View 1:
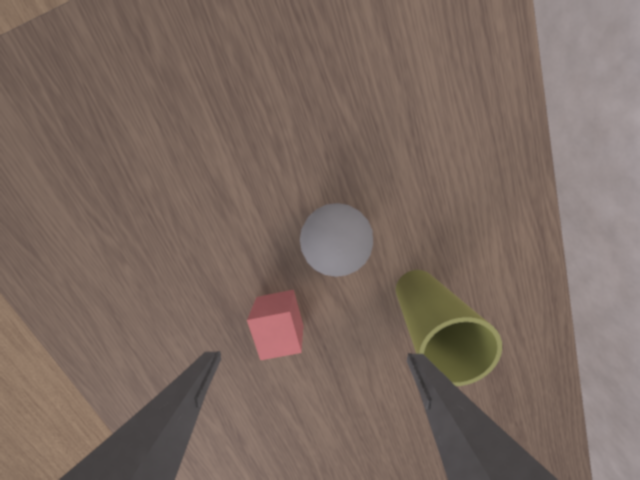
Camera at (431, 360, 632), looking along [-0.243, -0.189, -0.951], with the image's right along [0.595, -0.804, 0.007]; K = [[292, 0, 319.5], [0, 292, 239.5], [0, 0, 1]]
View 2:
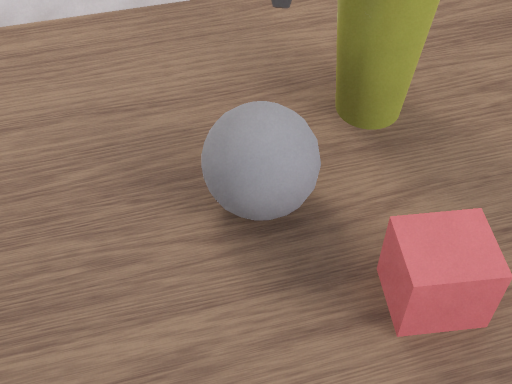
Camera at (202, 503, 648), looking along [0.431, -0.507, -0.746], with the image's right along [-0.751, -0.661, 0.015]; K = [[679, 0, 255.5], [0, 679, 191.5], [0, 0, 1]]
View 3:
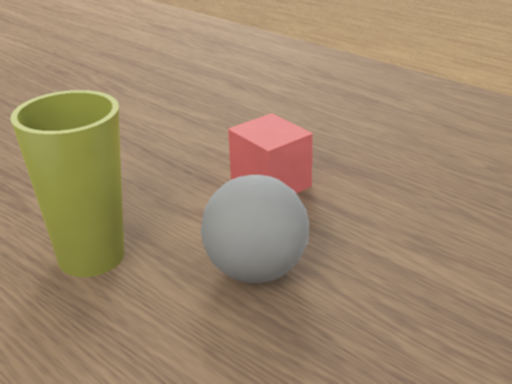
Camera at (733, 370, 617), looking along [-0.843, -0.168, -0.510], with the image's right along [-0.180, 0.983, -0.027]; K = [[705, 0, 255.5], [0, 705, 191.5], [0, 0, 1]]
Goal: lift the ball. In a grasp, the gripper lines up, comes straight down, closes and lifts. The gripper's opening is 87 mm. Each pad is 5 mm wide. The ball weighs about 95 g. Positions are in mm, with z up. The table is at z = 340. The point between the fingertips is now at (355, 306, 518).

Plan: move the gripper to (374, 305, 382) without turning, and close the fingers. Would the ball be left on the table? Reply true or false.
false

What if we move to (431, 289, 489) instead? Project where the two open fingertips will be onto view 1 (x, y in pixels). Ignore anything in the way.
(345, 232) and (514, 234)

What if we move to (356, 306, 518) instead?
(222, 352) and (409, 354)

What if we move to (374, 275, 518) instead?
(299, 359) and (483, 361)

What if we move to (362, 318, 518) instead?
(207, 330) and (399, 332)
